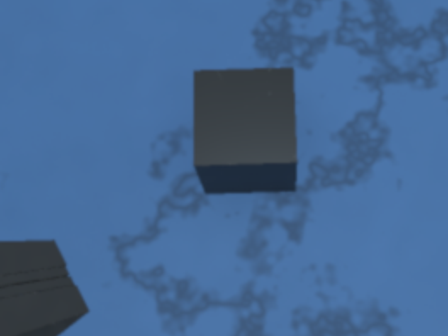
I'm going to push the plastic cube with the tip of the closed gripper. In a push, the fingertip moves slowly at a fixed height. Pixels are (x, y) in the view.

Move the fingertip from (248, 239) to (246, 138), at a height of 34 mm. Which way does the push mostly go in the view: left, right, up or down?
up

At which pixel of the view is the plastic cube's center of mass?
(247, 133)

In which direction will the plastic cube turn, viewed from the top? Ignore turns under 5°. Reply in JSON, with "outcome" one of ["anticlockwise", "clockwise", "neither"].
{"outcome": "neither"}
